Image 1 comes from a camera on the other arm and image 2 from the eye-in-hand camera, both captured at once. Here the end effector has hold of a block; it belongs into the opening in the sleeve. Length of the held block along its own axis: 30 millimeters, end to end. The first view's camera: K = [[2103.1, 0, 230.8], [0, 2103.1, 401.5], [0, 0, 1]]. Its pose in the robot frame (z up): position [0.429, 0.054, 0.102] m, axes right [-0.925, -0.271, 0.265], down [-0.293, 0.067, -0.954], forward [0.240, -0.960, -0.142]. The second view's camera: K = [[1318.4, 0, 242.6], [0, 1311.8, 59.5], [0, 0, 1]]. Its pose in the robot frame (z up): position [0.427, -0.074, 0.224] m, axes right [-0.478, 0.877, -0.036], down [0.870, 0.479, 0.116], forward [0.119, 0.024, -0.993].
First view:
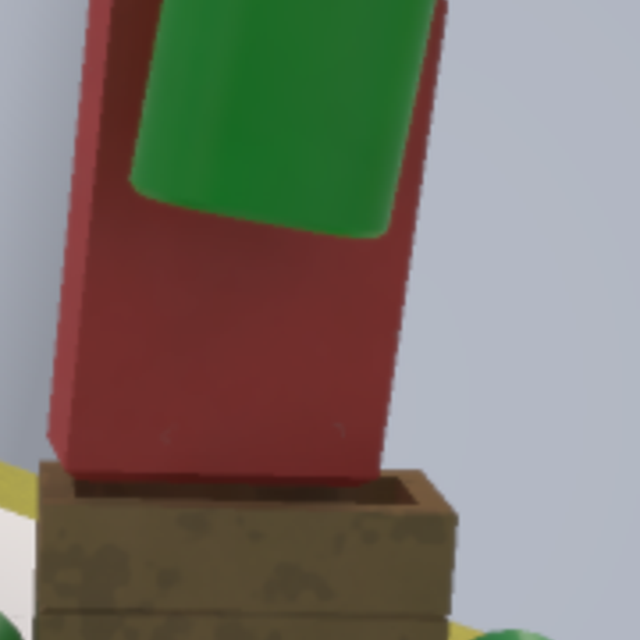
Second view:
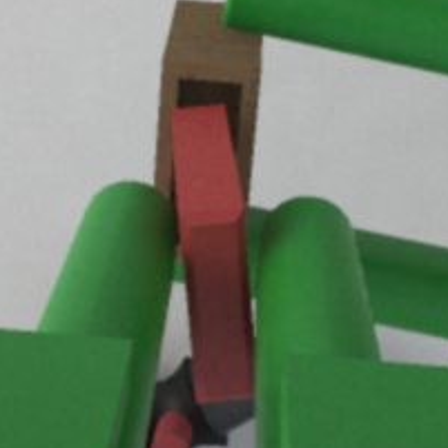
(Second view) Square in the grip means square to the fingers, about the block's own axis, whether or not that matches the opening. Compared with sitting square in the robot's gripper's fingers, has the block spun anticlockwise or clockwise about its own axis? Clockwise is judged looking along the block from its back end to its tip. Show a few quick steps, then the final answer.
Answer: Across its tip, its midline runs from (185, 186) to (221, 183)
Square in the fingers, that would run from (185, 184) to (221, 185)
So it's rolled about 9° anticlockwise
Answer: Anticlockwise
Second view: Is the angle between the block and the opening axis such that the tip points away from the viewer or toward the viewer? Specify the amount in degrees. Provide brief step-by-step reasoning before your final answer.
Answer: Tip at (203, 184)
30 mm back along its center line: (220, 310)
If it were straight, that would be at (186, 323)
The difference has a component of 16.0 px toward the viewer
At about 9.67 px/mm, that's 16.0 / 9.67 = 1.7 mm
Its back end leans asin(1.7 / 30) = 3° that way, so its tip points away from the viewer
Answer: 3 degrees away
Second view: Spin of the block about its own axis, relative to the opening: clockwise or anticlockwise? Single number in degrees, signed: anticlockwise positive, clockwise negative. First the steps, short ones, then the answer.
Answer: Across its tip, its midline runs from (185, 186) to (221, 183)
Matched to the opening, that would run from (185, 184) to (221, 185)
So it's rolled about 9° anticlockwise
Answer: 9
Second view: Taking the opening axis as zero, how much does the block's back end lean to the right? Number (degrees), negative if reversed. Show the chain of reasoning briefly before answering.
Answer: Tip at (203, 184)
30 mm back along its center line: (220, 310)
If it were straight, that would be at (186, 323)
The difference has a component of 31.2 px to the right
At about 11.06 px/mm, that's 31.2 / 11.06 = 2.8 mm
Its back end leans asin(2.8 / 30) = 5° that way, so its tip points to the left
Answer: 5
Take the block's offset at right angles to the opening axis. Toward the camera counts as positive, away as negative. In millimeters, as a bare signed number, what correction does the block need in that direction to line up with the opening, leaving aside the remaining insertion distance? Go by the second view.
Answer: 2.0
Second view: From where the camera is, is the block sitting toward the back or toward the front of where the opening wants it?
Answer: back
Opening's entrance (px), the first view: (242, 486)
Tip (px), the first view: (211, 472)
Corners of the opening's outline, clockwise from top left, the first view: (70, 467), (397, 476), (420, 505), (75, 497)
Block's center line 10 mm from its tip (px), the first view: (230, 312)
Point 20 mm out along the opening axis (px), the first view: (261, 155)
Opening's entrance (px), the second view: (203, 165)
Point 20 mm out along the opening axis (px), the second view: (193, 248)
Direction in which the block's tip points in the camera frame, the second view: [-0.08, -0.29, 0.95]
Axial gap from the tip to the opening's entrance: 0.9 mm
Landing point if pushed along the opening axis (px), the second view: (204, 181)
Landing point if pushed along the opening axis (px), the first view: (210, 486)
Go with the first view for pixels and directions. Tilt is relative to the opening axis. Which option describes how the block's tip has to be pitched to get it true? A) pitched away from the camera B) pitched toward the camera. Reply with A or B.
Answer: B
